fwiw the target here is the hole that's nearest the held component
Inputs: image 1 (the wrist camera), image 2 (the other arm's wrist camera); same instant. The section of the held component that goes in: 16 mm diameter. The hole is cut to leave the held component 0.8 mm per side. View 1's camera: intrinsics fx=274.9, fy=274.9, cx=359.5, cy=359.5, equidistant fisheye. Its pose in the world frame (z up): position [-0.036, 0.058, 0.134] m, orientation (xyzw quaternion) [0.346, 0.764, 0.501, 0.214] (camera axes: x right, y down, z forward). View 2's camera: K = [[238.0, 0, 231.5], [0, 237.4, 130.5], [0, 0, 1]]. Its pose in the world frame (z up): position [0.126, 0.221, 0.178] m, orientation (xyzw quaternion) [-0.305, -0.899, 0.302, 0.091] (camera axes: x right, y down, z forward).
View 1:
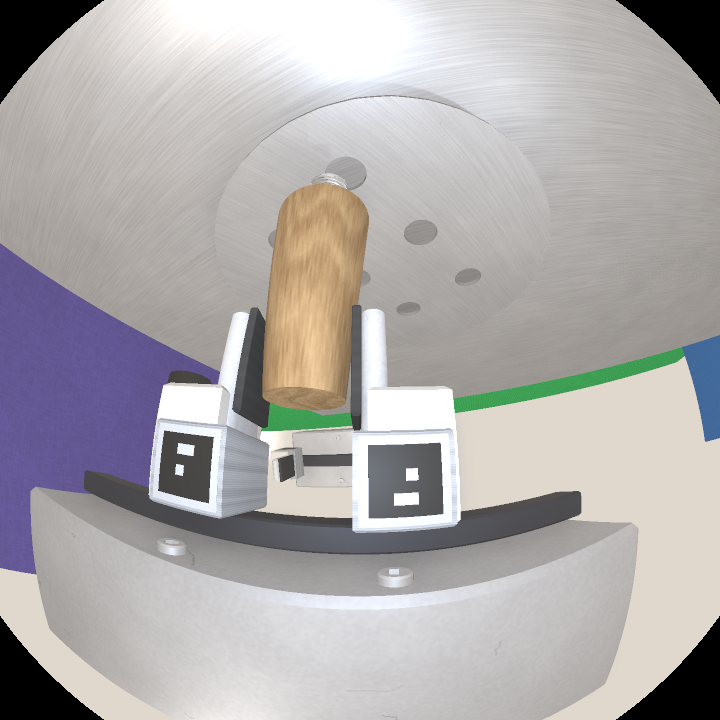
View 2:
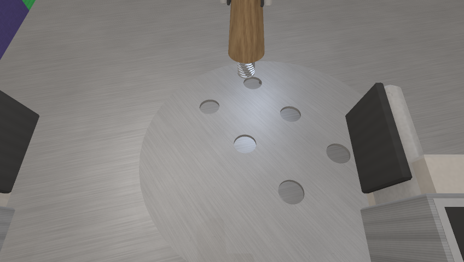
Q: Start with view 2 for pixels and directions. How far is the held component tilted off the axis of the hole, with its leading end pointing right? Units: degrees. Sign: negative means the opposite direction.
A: +1
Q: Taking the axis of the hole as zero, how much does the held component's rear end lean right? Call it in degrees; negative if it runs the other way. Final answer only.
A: -1
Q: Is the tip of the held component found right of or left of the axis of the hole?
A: Left
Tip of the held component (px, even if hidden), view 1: (328, 188)
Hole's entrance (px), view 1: (345, 174)
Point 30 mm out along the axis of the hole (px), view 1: (344, 212)
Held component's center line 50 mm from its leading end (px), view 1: (315, 281)
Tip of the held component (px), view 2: (246, 73)
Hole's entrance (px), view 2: (252, 82)
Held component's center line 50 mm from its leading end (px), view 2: (246, 20)
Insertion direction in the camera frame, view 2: [0.02, 0.60, 0.80]
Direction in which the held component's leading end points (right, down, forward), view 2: [0.04, 0.60, 0.80]
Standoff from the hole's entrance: 11.2 mm
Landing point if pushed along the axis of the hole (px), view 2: (245, 82)
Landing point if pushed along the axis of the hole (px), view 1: (330, 176)
